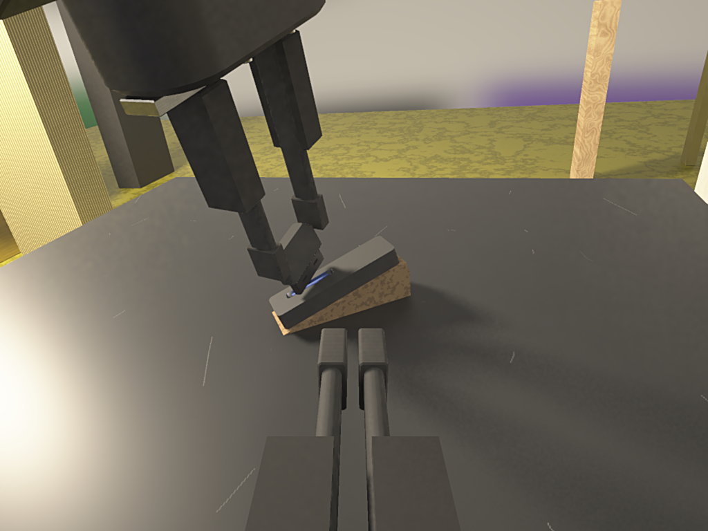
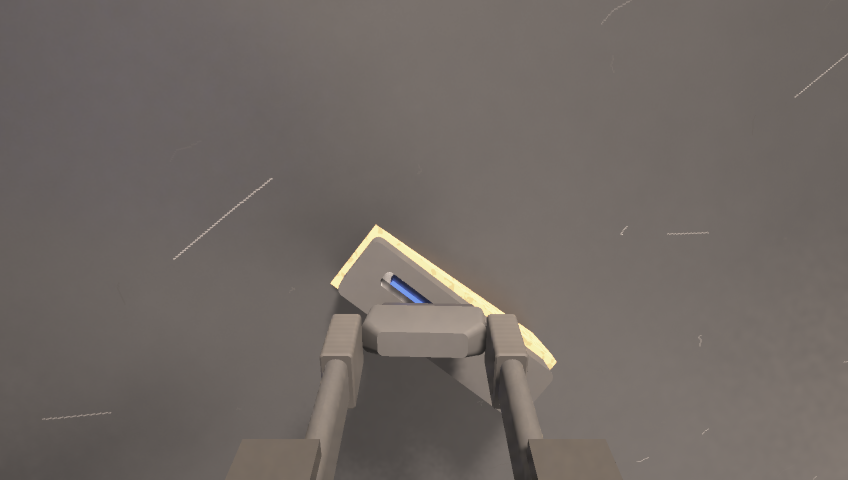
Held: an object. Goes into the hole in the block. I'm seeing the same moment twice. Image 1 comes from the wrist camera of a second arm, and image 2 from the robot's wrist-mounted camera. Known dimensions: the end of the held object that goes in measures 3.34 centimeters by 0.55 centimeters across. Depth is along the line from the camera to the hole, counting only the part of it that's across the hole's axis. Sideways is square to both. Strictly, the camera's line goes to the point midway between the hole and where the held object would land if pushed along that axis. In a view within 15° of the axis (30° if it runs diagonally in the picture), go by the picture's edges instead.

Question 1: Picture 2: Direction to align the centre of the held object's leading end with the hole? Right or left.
Left
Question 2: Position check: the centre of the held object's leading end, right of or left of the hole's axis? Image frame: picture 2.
Right
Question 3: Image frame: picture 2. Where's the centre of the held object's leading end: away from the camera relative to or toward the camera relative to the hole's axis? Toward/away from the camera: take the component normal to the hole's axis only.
Away
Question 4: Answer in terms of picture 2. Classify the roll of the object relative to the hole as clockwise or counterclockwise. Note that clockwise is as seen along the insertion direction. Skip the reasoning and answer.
Counterclockwise
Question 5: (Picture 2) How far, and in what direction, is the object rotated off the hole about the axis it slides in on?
38 degrees counterclockwise
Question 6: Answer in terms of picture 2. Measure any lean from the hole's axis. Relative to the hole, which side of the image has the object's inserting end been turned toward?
Right
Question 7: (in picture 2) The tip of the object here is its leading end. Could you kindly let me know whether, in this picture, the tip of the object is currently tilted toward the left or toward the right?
The tip is tilted toward the right.
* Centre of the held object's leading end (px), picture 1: [310, 275]
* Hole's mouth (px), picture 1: [309, 283]
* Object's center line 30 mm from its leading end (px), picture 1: [289, 240]
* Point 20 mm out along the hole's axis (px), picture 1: [296, 259]
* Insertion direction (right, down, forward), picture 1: [0.35, 0.77, 0.54]
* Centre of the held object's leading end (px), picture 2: [428, 310]
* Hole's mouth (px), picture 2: [420, 304]
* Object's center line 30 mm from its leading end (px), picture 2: [422, 341]
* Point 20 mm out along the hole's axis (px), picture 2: [421, 322]
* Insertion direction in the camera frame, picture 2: [-0.02, -0.17, 0.99]
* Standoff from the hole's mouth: 4.3 mm
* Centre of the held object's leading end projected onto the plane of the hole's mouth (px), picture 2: [427, 306]
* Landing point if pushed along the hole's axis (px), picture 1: [312, 280]
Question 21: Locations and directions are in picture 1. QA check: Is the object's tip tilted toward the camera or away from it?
The tip is tilted 4° away from the camera.
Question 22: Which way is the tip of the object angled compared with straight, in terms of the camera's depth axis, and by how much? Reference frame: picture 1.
Away from the camera, 4°
